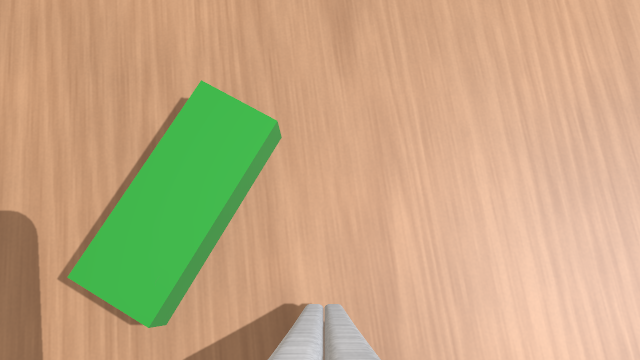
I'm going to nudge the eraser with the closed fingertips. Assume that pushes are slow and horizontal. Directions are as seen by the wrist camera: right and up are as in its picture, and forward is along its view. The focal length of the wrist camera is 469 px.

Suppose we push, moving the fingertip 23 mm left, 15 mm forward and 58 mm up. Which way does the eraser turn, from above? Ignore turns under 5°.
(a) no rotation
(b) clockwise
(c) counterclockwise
c
